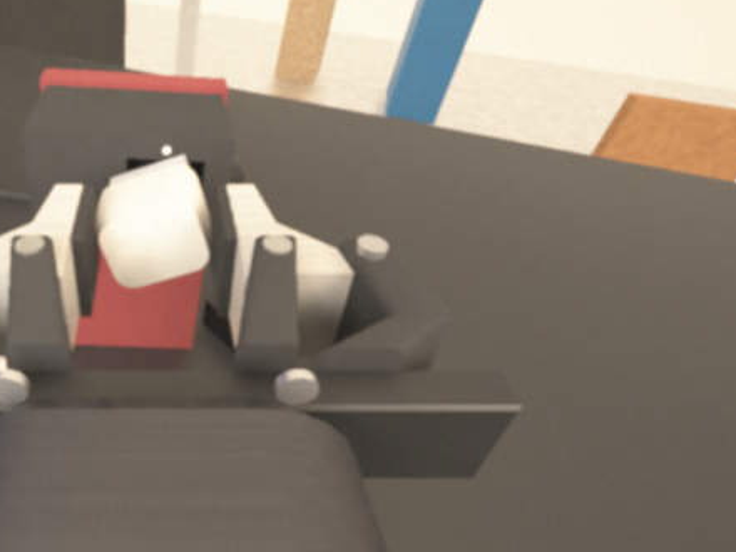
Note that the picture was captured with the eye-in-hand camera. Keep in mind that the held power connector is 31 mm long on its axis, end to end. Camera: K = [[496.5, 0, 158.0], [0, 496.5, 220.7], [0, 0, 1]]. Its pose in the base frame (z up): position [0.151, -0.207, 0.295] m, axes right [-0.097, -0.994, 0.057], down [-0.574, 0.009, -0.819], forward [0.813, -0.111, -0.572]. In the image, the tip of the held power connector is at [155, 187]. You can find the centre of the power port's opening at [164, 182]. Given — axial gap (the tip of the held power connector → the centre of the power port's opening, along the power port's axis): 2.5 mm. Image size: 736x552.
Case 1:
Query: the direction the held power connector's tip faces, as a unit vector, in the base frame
[0.98, -0.11, -0.15]
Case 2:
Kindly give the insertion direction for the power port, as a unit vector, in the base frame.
[1.00, -0.10, 0.00]
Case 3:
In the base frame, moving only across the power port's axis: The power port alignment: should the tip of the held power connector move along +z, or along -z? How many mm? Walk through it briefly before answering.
Move right ≈ 2.3 mm, along [-0.10, -0.99, 0.06]
Move to the far side ≈ 0.0 mm, along [-0.01, -0.06, -1.00]
z: 2.3 × 0.06 + 0.0 × -1.0 = 0.1 mm
Answer: 0.1 mm +z
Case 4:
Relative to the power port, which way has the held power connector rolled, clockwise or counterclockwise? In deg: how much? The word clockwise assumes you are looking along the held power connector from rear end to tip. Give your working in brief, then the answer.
Across its tip, its midline runs from [120, 198] to [191, 176]
Matched to the power port, that would run from [117, 185] to [193, 189]
So it's rolled about 22° counterclockwise
Answer: 22 degrees counterclockwise
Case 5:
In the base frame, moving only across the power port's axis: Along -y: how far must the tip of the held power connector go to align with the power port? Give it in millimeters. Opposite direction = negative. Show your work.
Move right ≈ 2.3 mm, along [-0.10, -0.99, 0.06]
Move to the far side ≈ 0.0 mm, along [-0.01, -0.06, -1.00]
y: 2.3 × -0.99 + 0.0 × -0.06 = -2.3 mm
Answer: 2.3
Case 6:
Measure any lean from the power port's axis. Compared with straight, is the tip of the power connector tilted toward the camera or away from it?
The tip is tilted 8° away from the camera.
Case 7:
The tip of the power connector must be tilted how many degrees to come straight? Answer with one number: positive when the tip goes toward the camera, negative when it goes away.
+8°
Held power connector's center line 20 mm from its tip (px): [154, 222]
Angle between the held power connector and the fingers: 8 degrees
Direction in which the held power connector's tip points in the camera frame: [0.00, -0.45, 0.89]
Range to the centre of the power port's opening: 13.0 cm
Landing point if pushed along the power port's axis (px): [155, 182]
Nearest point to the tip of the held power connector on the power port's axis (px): [164, 187]
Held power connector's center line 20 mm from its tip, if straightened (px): [155, 233]
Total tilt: 8 degrees
